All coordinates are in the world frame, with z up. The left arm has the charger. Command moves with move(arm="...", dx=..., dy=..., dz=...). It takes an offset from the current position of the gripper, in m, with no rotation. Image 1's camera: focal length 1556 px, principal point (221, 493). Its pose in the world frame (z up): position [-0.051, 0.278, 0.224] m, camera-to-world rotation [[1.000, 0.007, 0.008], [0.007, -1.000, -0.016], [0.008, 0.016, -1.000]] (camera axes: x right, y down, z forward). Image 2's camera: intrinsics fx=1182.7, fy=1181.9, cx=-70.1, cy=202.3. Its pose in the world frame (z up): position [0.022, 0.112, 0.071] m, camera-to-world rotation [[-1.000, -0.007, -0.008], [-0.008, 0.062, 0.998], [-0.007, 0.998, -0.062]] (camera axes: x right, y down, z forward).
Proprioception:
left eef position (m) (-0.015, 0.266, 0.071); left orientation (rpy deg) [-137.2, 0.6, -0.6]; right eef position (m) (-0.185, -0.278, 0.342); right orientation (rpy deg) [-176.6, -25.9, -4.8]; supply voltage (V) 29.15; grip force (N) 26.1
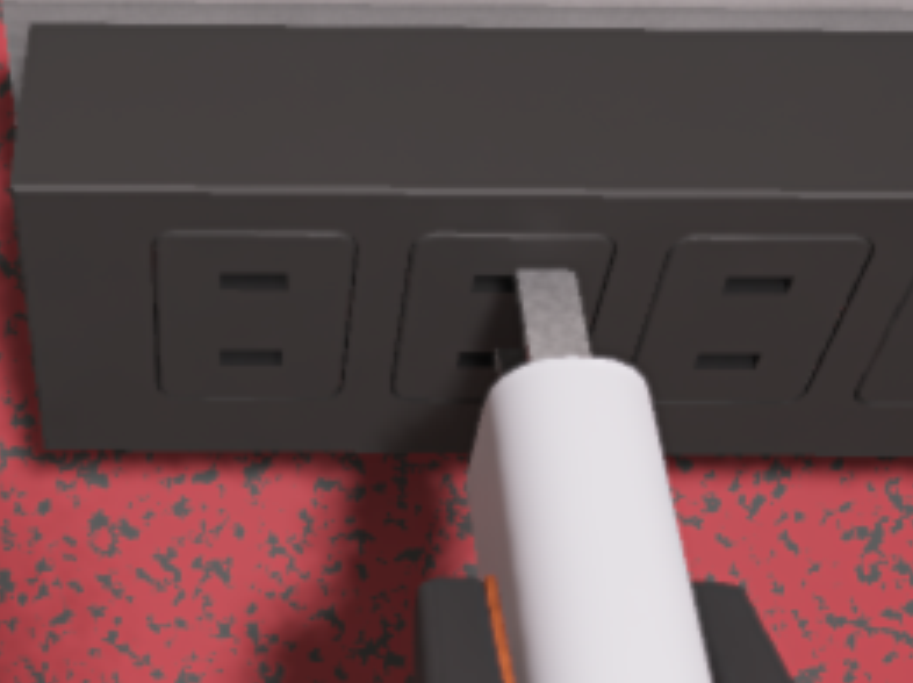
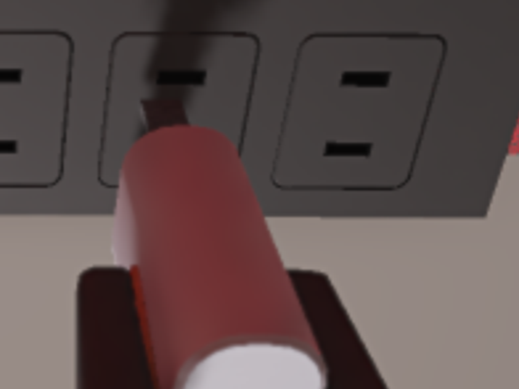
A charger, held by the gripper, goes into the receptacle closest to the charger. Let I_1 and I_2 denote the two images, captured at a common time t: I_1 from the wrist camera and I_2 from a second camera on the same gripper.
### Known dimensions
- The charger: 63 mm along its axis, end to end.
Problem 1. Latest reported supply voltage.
29.15 V
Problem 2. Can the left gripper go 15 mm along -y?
move(arm="left", dx=0.000, dy=-0.015, dz=0.000)
